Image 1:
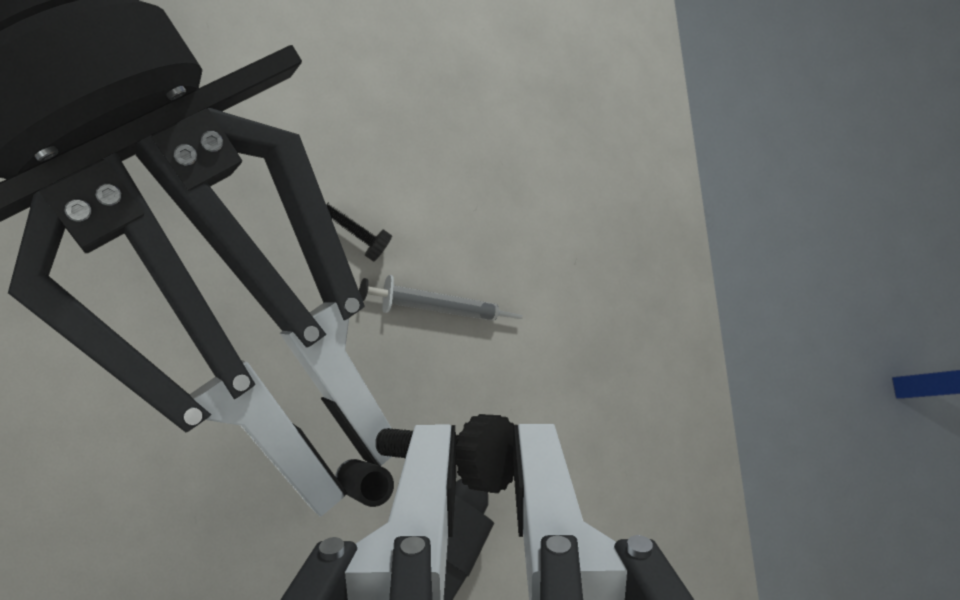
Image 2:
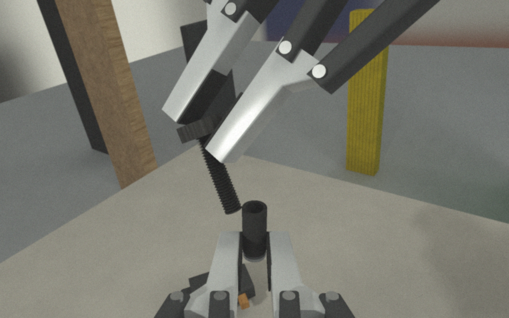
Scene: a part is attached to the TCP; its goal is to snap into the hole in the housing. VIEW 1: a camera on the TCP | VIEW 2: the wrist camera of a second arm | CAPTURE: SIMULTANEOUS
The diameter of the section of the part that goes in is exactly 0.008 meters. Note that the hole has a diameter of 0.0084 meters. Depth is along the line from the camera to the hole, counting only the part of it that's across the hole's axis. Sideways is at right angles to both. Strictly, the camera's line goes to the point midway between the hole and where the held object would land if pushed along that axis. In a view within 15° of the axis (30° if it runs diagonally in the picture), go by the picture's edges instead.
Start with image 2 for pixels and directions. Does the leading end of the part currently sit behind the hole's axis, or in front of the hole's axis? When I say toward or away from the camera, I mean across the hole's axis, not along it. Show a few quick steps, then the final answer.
Image 2: tip at (233,210), hole at (254,207)
Image 1: tip at (384,441), hole at (374,486)
Let g be the gap along the axis, d the offset away from image 2's camera, and s the offset to the right in image 2
s ≈ -9.2 mm
In image 2 it looks -1.3 mm out along the axis: 0.8 g + 0.6 d + 0.02 s = -1.3
In image 1 it looks -2.5 mm out along the axis: 0.27 g + 0.86 d - 0.42 s = -2.5
Solving: g = 5.4 mm, d = -9.1 mm
Final answer: In front

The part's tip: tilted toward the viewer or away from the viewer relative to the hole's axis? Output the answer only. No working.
Toward

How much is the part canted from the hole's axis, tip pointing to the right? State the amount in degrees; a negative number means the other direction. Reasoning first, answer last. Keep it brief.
Tip at (233,210)
30 mm back along its center line: (208,145)
If it were straight, that would be at (231,148)
The difference has a component of 25.2 px to the left
At about 2.49 px/mm, that's 25.2 / 2.49 = 10.1 mm
Its tail end leans asin(10.1 / 30) = 20° that way, so its tip points to the right
Final answer: 20

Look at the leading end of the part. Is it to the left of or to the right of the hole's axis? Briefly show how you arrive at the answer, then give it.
Tip at (233,210), hole at (254,207)
Gap along the axis ≈ 5.4 mm
Pushed straight in, it lands at (234,220)
Its miss has a component of 20.6 px to the left
Scale that way ≈ 2.23 px/mm
Offset = 20.6 / 2.23 = 9.2 mm
Final answer: Left
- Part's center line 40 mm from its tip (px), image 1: (495,453)
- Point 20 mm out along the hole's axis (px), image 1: (393,494)
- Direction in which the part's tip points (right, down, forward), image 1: [-0.79, 0.06, 0.61]
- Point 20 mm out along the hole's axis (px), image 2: (254,170)
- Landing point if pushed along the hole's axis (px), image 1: (379,440)
